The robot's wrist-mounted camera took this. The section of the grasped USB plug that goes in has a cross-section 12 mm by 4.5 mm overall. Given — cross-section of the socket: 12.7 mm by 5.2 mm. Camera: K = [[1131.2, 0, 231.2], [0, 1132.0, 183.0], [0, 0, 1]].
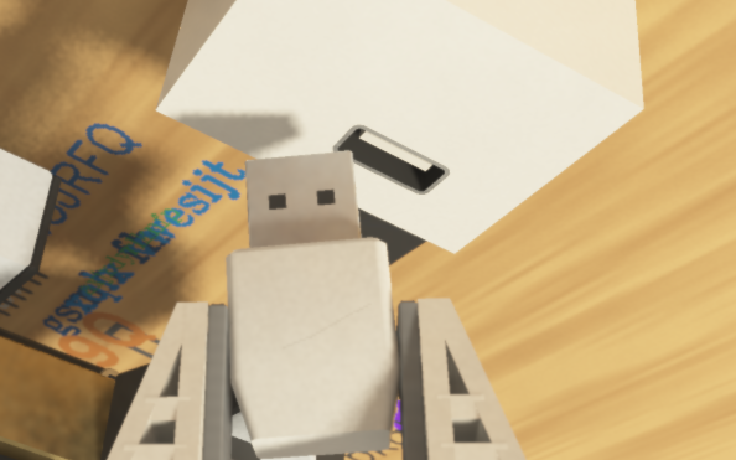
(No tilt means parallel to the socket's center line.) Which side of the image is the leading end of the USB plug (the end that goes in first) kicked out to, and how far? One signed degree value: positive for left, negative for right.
12°
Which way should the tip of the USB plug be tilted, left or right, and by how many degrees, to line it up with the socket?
Right, 12 degrees
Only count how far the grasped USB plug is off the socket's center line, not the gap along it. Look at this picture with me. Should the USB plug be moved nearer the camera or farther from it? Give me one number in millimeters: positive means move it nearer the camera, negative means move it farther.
-6.6 mm
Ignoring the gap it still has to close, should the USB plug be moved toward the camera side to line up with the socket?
No
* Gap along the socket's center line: 8.2 mm
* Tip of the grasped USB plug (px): (299, 163)
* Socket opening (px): (391, 160)
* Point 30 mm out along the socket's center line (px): (367, 375)
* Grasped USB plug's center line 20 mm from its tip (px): (312, 330)
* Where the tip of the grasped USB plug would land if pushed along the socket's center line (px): (308, 111)
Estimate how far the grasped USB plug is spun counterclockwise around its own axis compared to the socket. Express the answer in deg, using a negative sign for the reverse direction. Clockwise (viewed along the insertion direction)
33
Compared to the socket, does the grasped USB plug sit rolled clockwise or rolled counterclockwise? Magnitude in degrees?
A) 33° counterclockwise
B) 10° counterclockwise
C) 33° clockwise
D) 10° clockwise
A
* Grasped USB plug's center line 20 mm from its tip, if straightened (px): (273, 311)
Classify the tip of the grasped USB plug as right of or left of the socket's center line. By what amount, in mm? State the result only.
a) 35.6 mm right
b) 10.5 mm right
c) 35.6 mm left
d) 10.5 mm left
d
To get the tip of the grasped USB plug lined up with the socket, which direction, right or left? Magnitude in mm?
10.5 mm right
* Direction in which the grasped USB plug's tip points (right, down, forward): [-0.04, -0.88, 0.48]
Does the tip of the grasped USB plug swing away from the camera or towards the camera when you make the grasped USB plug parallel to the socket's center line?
Away
